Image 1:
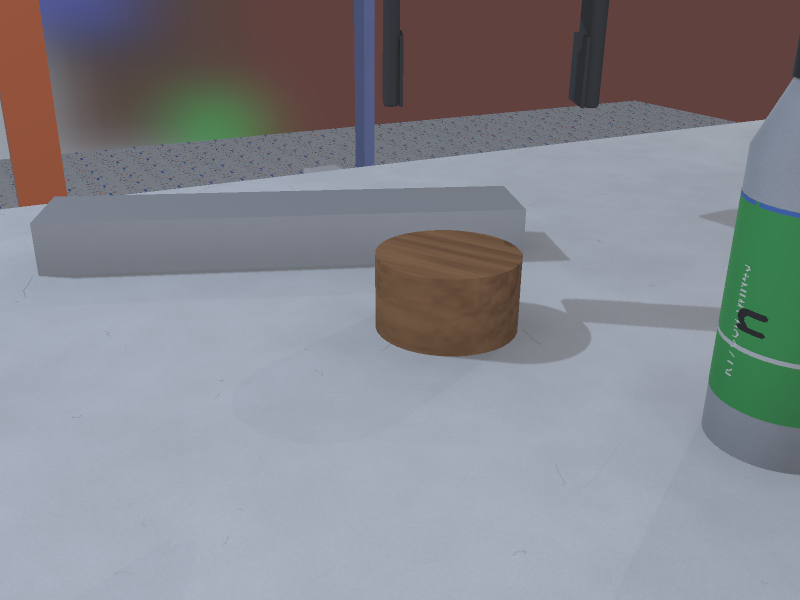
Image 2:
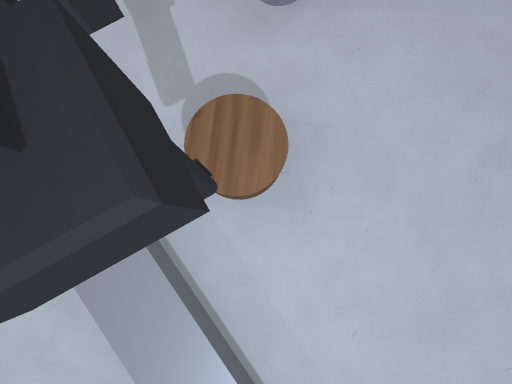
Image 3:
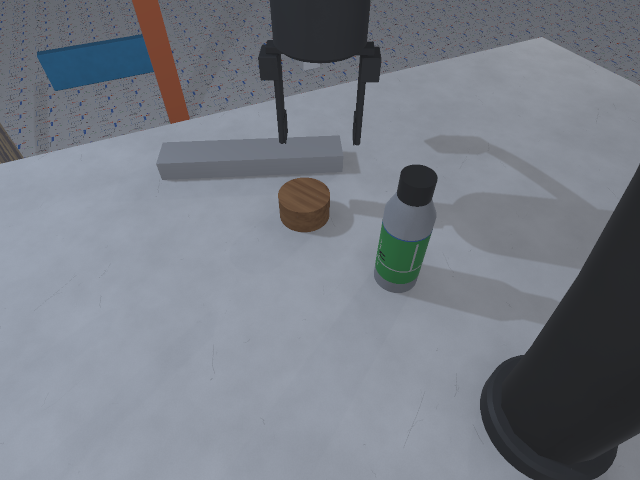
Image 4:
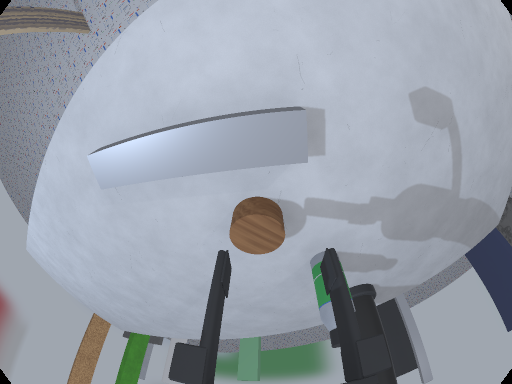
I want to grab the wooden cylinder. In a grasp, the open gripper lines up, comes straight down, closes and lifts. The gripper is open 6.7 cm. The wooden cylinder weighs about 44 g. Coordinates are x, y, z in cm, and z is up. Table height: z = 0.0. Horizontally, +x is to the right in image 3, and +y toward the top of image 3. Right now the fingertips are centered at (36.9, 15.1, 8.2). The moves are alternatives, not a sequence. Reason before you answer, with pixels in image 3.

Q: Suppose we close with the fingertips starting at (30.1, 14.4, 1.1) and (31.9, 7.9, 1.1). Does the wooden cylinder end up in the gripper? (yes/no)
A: Open fingertips: (260, 195) and (271, 237)
Their height above the table: 1.1 cm
Way in: clear.
Between the pads: nothing. They close 0.5 cm to the side of it.
Answer: no

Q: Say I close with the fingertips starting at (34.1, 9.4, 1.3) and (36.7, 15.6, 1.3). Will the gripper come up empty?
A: Open fingertips: (293, 225) and (317, 186)
Their height above the table: 1.3 cm
Way in: clear.
The fingers overlap it by 1.7 cm from their tips.
Width at the pads: 5.5 cm
Once gripped, the pads press on it head-on.
Weight: about 44 g
Center of mass: (304, 204), 0.1 cm horizontally from the middle of where it's gripped
The pads can hold that.
Answer: No.
